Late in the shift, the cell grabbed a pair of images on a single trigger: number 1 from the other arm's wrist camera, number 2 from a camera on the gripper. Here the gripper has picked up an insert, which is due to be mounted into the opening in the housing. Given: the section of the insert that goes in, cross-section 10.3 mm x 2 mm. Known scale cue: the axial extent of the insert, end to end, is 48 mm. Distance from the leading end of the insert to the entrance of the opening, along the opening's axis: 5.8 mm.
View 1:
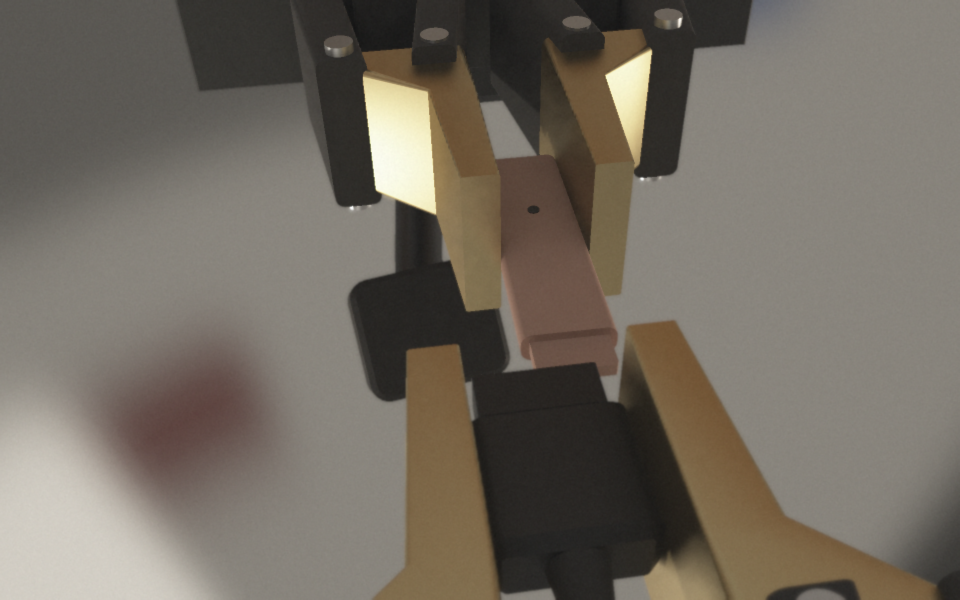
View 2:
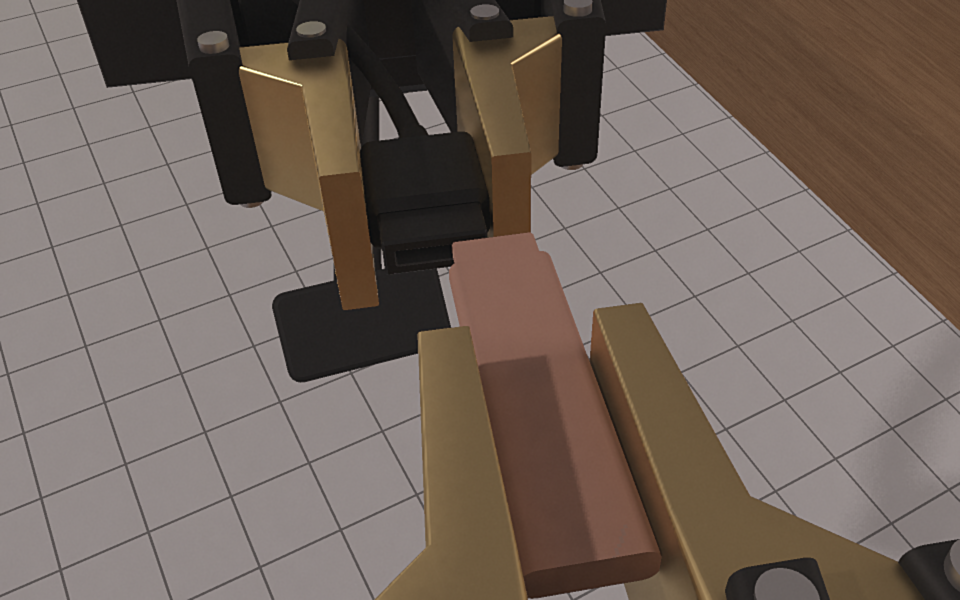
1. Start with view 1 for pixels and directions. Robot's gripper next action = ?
Shift the insert 5.5 mm left and 6.7 mm to the near side. Then guide it straight in.
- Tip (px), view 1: (578, 373)
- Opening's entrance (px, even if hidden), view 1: (533, 384)
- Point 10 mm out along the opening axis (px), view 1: (518, 325)
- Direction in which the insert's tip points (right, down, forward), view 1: [0.12, 0.63, -0.76]
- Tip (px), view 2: (492, 243)
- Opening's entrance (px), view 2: (436, 254)
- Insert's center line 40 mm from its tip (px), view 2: (567, 497)
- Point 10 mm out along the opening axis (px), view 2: (445, 303)
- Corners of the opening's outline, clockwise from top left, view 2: (395, 252), (475, 242), (475, 255), (397, 265)
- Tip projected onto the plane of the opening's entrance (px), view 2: (485, 215)
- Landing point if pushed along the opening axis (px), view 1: (588, 408)
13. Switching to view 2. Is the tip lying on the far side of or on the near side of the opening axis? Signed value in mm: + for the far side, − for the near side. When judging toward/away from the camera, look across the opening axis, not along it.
-4.4
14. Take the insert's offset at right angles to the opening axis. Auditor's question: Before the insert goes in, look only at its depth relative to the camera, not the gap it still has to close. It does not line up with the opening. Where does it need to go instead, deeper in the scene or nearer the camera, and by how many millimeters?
Deeper in the scene, 4.4 mm
